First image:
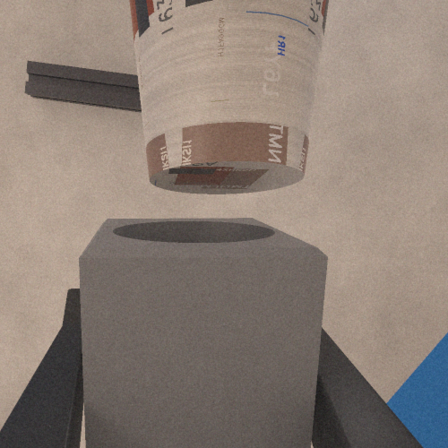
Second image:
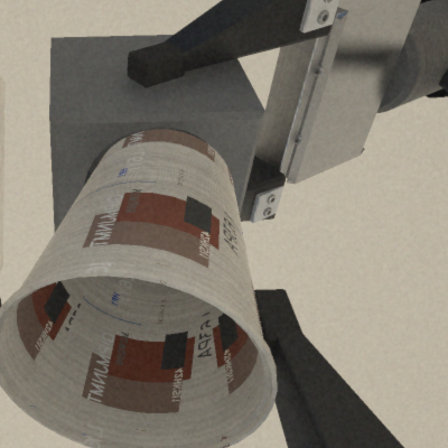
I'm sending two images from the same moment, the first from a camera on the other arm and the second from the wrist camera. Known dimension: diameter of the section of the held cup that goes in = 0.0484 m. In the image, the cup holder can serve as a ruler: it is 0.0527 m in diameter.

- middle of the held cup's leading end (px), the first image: [224, 180]
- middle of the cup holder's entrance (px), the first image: [192, 230]
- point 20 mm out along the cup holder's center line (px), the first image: [193, 168]
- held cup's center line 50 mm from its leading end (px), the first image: [226, 26]
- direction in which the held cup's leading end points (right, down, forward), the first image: [-0.01, 1.00, -0.01]
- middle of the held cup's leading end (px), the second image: [161, 192]
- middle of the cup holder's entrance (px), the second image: [152, 189]
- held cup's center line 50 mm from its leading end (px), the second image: [142, 290]
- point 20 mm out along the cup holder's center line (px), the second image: [159, 222]
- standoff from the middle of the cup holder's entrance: 16.1 mm
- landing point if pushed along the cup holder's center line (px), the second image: [155, 167]
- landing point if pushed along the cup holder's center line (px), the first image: [222, 230]

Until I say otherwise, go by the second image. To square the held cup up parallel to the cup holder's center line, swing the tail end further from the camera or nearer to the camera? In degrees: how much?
further, 4.6 degrees

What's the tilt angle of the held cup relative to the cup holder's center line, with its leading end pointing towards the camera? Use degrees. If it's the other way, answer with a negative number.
-4.6

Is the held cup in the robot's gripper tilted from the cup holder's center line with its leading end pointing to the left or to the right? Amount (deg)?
right, 13.0 degrees

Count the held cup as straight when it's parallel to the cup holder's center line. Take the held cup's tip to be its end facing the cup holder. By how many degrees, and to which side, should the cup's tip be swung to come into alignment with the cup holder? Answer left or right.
13.0 degrees, left

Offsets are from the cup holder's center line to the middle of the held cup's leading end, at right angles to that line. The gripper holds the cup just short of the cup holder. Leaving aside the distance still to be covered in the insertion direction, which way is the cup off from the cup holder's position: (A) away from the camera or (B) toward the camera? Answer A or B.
B

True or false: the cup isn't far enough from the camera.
True

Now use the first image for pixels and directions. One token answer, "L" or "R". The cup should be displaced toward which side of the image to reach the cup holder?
L

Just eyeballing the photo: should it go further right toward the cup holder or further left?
It should go further left.
